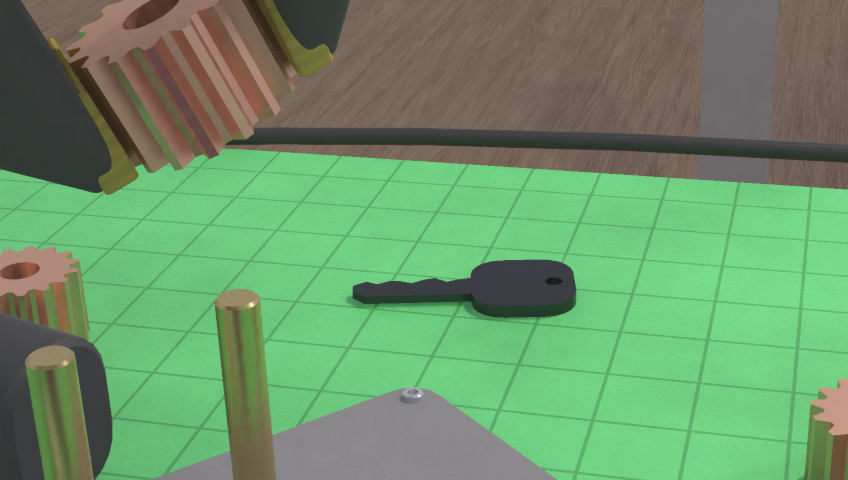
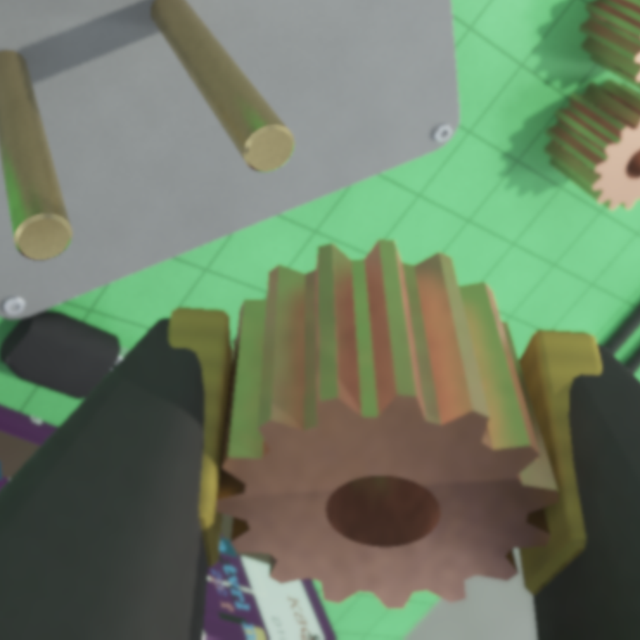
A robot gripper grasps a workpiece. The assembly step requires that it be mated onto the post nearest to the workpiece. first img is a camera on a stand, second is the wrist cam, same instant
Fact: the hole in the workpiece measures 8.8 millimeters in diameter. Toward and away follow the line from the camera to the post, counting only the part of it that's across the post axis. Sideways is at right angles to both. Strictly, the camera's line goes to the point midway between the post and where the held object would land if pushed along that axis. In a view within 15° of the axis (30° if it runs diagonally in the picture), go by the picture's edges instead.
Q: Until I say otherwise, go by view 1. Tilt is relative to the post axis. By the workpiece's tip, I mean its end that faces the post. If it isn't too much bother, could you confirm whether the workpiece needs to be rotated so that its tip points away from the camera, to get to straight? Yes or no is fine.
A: No

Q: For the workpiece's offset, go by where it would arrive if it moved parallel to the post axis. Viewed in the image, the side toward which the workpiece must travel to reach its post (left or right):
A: Right

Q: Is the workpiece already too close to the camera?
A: Yes

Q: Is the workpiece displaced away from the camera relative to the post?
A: No

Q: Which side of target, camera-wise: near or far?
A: Near.

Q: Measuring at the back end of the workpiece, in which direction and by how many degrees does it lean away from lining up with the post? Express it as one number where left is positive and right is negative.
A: +23°

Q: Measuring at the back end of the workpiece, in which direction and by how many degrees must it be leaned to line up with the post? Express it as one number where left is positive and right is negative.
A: -23°
